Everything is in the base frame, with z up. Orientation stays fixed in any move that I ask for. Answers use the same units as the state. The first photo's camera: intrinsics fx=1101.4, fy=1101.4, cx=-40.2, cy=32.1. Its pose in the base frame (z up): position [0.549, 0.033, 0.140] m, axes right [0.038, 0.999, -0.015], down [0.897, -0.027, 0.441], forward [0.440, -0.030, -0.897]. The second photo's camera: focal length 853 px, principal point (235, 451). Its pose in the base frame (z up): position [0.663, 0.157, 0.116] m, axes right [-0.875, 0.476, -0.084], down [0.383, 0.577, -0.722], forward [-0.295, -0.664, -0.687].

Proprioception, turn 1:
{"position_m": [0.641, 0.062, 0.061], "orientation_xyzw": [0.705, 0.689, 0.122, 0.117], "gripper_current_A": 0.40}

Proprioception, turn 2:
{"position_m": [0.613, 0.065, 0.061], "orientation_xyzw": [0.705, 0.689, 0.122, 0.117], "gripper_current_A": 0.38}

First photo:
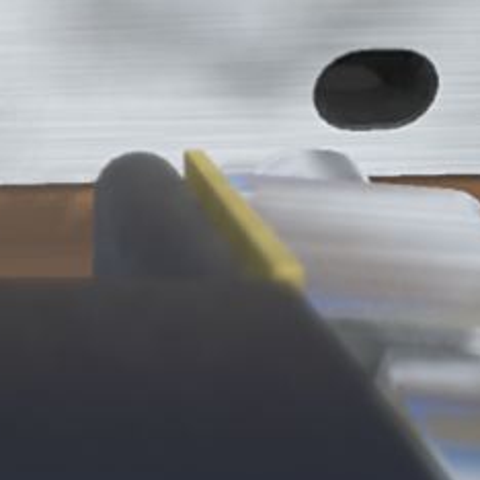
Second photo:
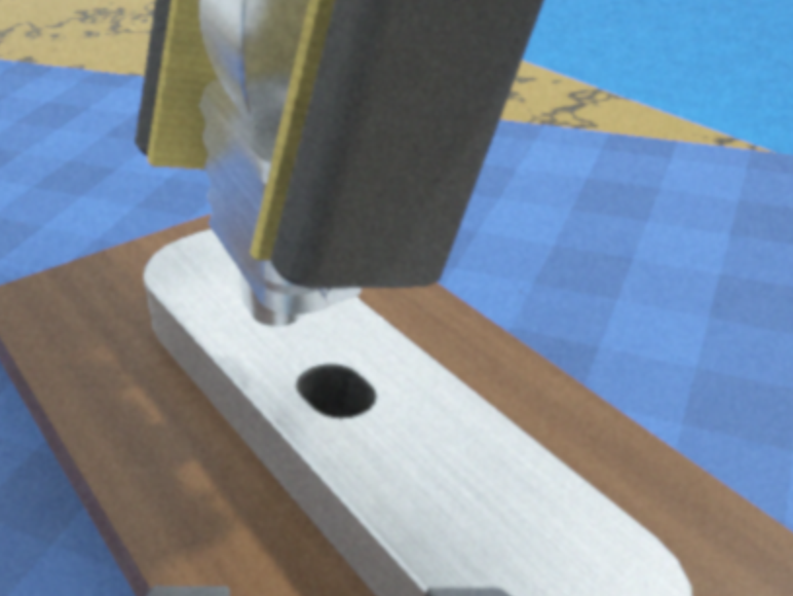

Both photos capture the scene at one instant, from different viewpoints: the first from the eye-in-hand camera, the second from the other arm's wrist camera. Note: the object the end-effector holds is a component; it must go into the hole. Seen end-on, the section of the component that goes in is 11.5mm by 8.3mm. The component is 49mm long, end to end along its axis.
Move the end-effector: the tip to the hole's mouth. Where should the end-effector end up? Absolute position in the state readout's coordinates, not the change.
[0.609, 0.075, 0.050]
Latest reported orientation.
[0.705, 0.689, 0.122, 0.117]
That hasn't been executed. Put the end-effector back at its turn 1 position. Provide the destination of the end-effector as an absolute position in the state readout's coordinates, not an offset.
[0.641, 0.062, 0.061]
